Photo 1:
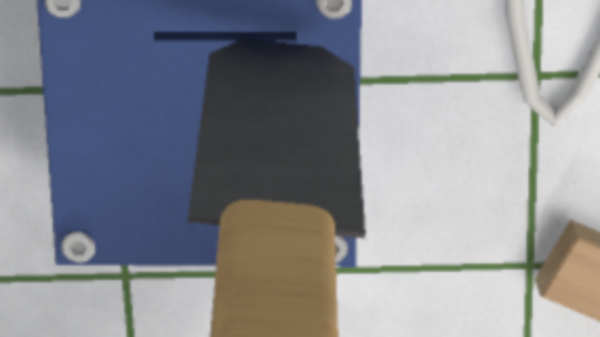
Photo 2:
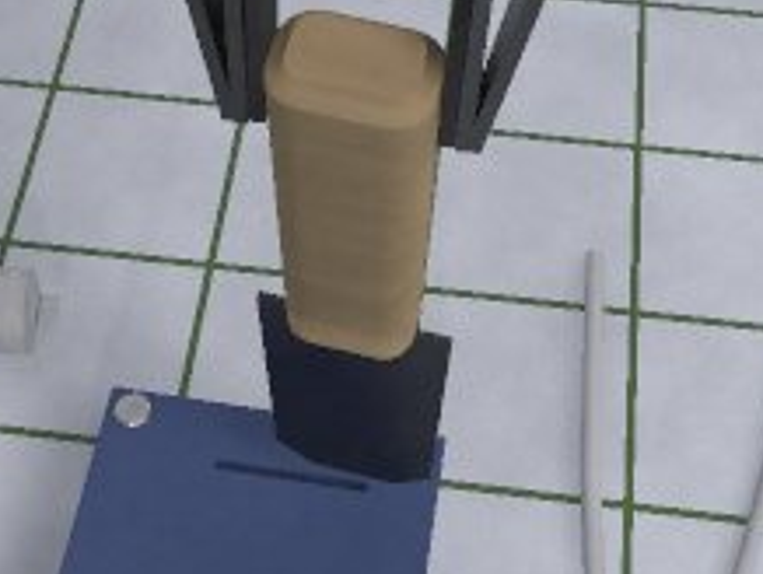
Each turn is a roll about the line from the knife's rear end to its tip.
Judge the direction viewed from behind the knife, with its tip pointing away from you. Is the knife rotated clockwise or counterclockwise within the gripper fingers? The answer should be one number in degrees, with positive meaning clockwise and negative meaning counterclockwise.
6
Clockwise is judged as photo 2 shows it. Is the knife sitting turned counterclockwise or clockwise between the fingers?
Clockwise
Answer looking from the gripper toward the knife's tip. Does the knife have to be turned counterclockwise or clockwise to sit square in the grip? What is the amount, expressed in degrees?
Counterclockwise, 6°
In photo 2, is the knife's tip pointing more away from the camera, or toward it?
Away
